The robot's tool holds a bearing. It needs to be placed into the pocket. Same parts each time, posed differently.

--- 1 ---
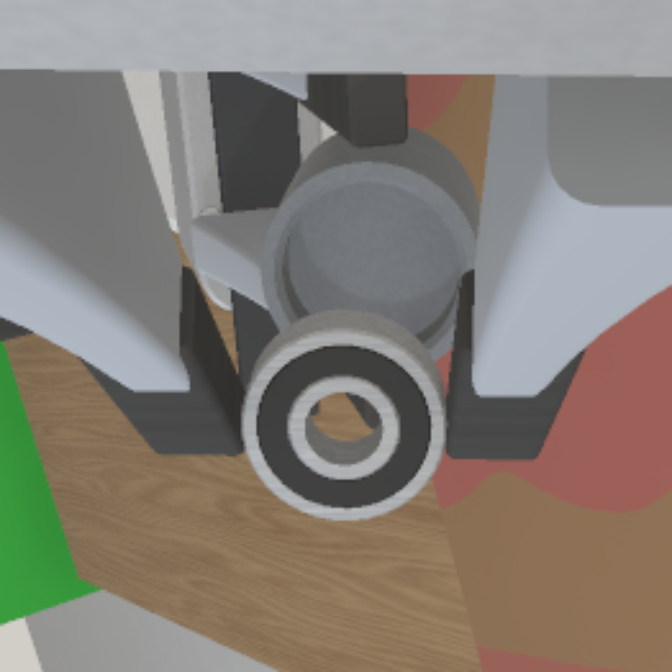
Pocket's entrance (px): (370, 275)
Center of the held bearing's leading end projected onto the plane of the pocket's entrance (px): (365, 318)
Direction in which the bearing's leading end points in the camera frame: [0.02, -0.50, 0.87]

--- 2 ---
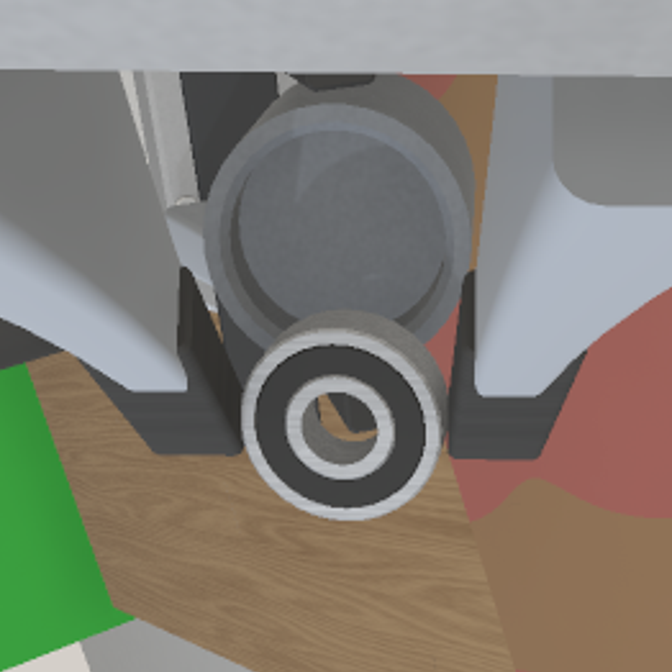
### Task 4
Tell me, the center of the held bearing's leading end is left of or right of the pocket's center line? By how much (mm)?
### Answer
Right, 6 mm
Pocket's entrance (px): (336, 245)
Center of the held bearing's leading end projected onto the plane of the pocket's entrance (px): (352, 402)
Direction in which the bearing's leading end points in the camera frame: [0.17, -0.49, 0.86]

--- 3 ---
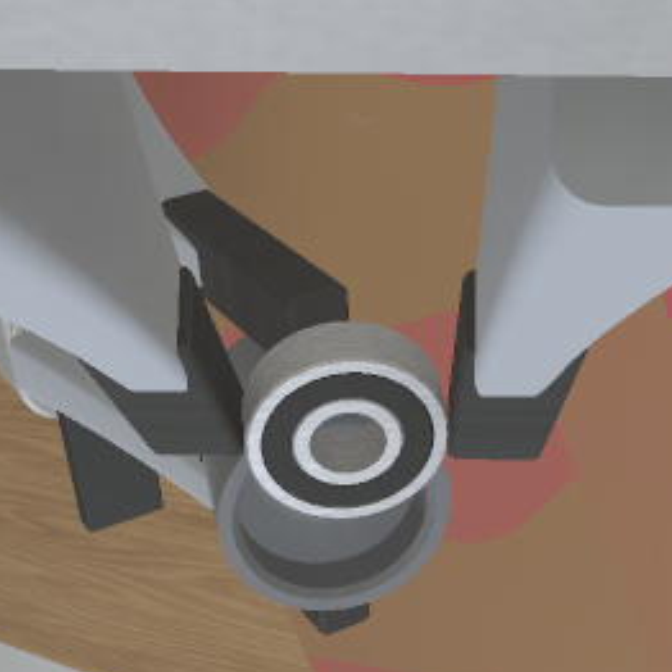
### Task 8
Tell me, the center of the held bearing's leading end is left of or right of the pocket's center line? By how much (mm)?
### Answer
Right, 5 mm
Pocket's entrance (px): (336, 515)
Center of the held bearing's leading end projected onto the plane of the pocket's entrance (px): (336, 391)
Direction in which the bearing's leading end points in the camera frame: [-0.12, -0.72, 0.68]

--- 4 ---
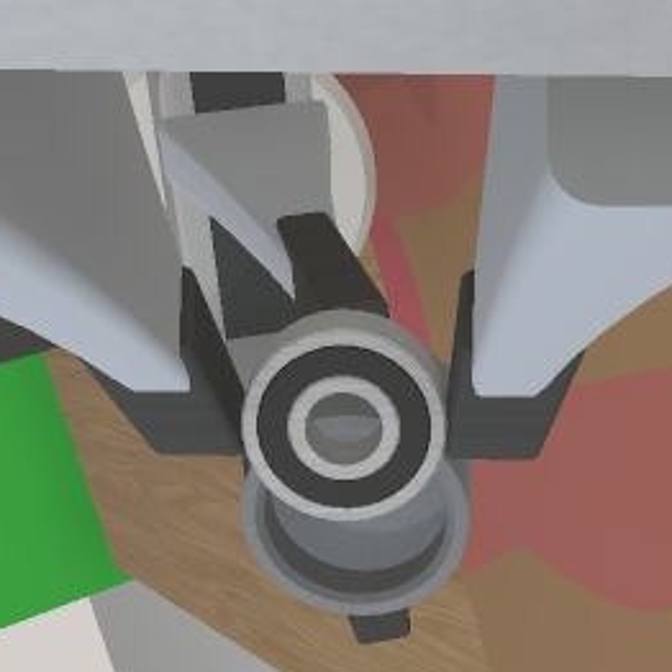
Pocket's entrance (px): (354, 520)
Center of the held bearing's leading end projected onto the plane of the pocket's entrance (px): (354, 376)
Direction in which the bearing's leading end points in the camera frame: [0.02, -0.50, 0.87]

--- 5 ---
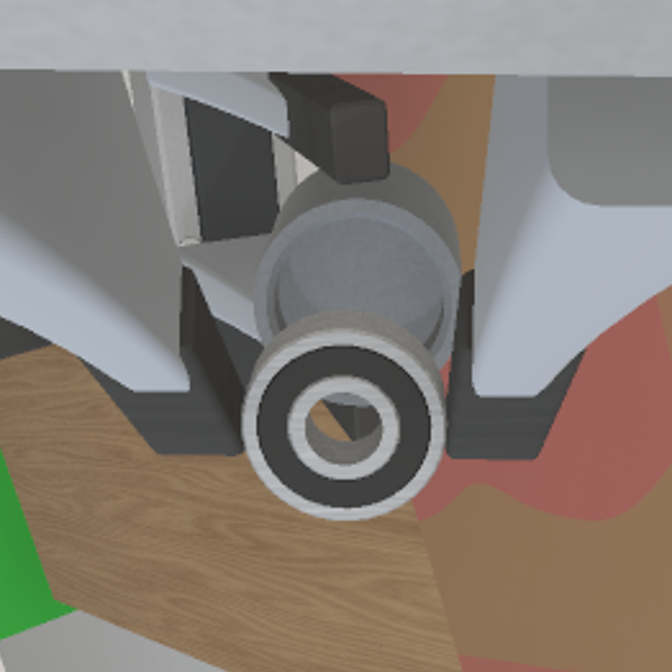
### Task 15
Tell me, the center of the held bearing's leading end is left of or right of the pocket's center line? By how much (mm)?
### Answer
0 mm
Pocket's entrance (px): (358, 306)
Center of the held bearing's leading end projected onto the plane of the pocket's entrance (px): (358, 306)
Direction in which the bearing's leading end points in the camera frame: [0.02, -0.50, 0.87]

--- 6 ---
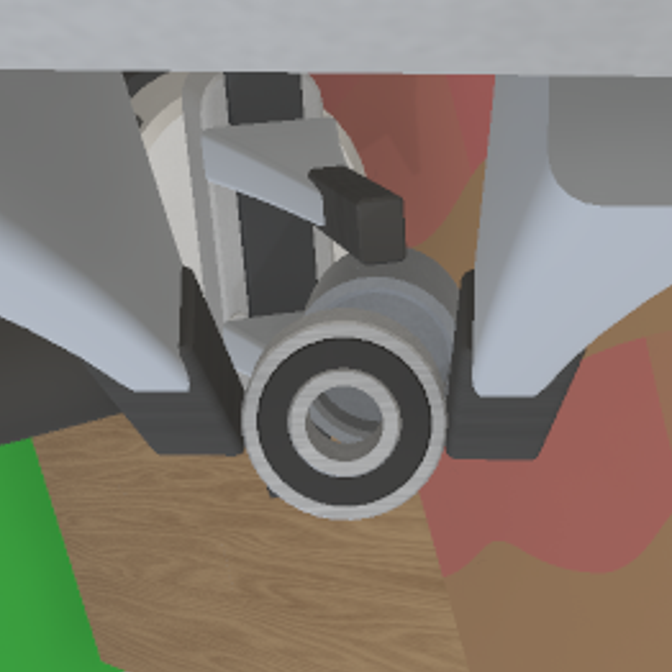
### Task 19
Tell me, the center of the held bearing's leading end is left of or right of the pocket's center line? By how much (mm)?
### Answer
Right, 1 mm
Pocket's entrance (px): (377, 366)
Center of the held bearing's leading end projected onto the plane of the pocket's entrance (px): (381, 274)
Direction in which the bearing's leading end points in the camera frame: [0.01, -0.41, 0.91]

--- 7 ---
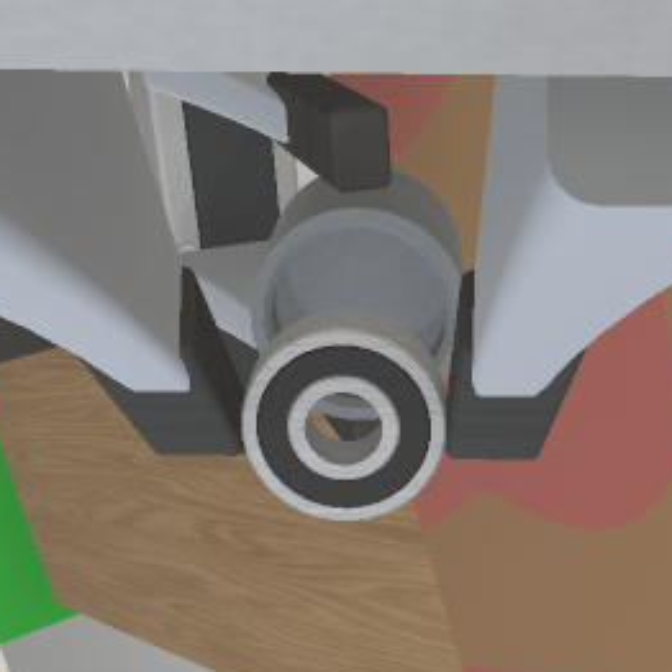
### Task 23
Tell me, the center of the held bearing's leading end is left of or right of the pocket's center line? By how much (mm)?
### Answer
0 mm
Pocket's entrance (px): (359, 318)
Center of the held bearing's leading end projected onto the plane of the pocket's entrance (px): (358, 319)
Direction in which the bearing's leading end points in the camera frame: [0.03, -0.50, 0.87]

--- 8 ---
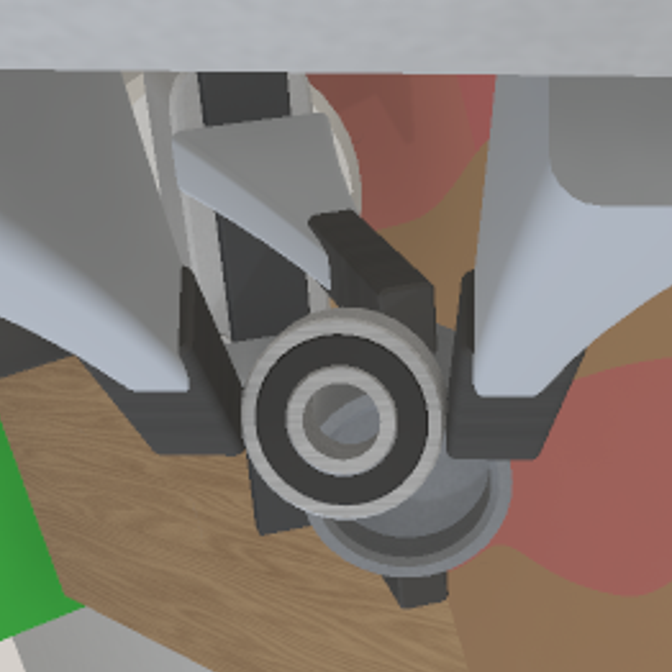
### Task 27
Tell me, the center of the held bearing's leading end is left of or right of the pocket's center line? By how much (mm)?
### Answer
Left, 7 mm
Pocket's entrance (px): (406, 486)
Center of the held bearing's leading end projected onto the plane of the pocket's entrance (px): (357, 333)
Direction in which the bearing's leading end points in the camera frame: [0.10, -0.37, 0.92]
